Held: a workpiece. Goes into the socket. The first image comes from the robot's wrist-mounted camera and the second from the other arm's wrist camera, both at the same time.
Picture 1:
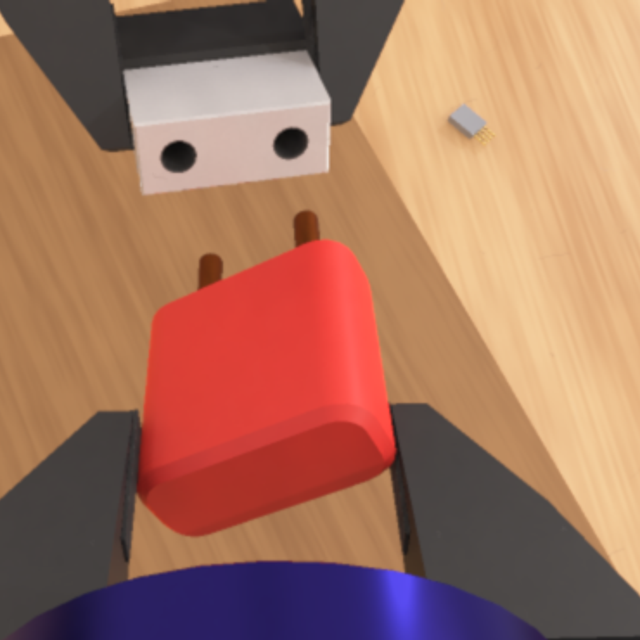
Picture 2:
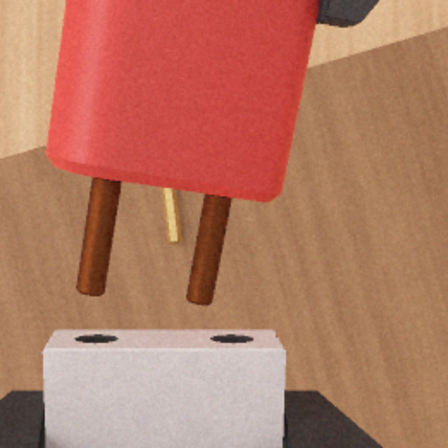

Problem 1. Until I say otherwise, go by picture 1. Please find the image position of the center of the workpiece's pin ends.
(257, 240)
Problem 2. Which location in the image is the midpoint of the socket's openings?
(235, 150)
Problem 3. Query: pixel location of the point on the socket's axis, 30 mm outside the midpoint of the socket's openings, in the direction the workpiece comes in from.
(269, 257)
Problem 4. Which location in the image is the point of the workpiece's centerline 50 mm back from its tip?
(262, 448)
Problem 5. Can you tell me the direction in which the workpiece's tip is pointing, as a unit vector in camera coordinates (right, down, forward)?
[-0.01, -0.72, 0.69]
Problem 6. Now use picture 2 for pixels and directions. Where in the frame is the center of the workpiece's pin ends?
(145, 298)
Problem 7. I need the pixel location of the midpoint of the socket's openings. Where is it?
(164, 338)
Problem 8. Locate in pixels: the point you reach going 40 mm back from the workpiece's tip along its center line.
(191, 26)
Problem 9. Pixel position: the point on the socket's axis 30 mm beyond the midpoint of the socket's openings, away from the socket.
(164, 114)
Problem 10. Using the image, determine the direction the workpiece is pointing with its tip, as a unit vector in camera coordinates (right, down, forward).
[-0.17, 0.94, 0.29]
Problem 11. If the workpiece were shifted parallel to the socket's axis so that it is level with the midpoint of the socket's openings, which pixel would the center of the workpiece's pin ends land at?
(145, 317)
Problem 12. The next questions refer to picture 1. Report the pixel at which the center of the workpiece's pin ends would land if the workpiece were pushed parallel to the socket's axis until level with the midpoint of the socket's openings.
(254, 230)
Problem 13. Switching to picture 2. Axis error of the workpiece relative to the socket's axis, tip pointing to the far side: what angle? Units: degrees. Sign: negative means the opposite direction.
+0.8
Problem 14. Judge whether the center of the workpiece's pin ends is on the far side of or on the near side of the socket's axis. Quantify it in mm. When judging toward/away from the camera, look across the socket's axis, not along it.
far side, 16.7 mm
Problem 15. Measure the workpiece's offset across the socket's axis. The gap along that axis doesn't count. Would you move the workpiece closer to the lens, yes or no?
Yes
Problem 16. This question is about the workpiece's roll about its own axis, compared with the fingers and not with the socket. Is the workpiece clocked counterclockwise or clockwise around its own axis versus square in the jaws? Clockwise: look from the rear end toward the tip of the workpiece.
counterclockwise
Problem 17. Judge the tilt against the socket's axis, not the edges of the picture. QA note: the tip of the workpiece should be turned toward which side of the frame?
Right
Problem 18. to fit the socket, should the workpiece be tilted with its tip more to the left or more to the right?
right
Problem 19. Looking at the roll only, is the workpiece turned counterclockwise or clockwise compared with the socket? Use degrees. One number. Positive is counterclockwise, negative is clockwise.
+26.4
